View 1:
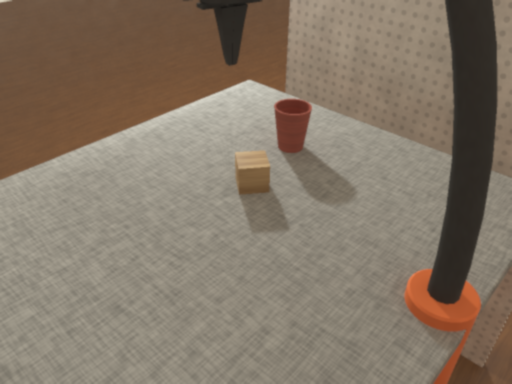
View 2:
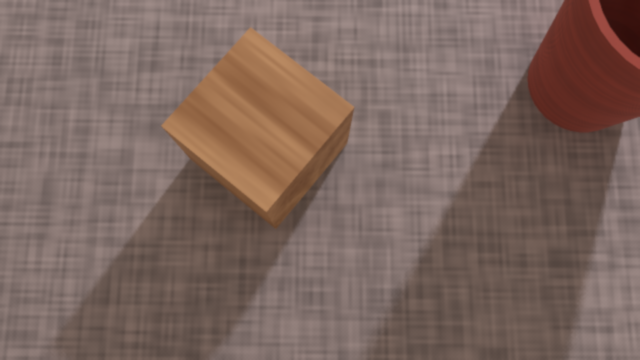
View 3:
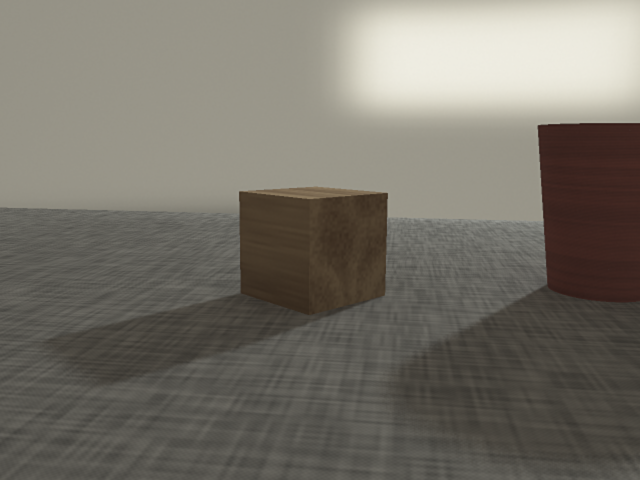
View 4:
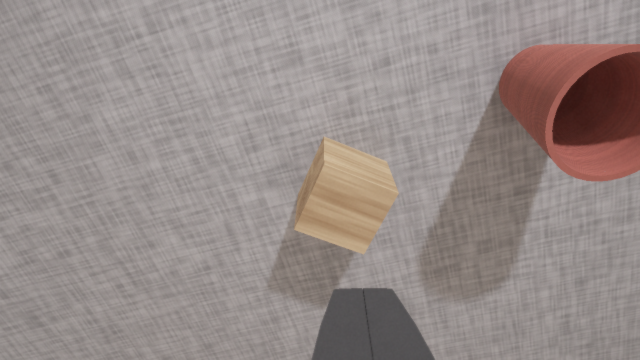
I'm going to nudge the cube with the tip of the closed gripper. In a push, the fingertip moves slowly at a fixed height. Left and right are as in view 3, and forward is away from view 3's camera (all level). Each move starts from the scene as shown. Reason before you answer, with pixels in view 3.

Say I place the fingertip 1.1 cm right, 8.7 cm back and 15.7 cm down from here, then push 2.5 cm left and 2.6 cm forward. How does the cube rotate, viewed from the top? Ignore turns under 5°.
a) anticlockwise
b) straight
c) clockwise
Center of mass: [312, 243]
Path: [379, 220] to [324, 213]
Looking along the push, its line passes 0.1 cm right of the center of mass.
That leaves almost no lever to turn it.
Answer: b

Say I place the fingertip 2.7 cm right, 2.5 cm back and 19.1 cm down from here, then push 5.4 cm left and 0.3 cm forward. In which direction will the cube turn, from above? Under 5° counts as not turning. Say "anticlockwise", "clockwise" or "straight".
Center of mass: [312, 243]
Path: [394, 265] to [298, 263]
Looking along the push, its line passes 3.3 cm right of the center of mass.
Pushing on the right turns it counterclockwise.
Answer: anticlockwise
